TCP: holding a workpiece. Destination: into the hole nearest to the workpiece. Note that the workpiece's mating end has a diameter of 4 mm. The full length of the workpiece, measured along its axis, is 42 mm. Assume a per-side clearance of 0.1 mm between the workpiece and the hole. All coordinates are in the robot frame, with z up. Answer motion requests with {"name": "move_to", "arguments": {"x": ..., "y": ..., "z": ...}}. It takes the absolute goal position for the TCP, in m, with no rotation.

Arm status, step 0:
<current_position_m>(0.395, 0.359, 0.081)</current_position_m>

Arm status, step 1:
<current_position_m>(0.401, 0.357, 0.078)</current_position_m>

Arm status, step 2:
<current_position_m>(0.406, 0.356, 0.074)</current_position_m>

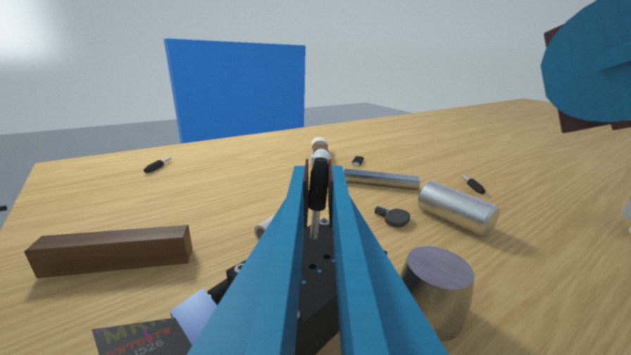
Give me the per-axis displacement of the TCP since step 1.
(0.005, -0.001, -0.004)
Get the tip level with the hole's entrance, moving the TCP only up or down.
{"name": "move_to", "arguments": {"x": 0.406, "y": 0.356, "z": 0.058}}
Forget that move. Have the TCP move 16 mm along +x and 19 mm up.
{"name": "move_to", "arguments": {"x": 0.422, "y": 0.356, "z": 0.093}}
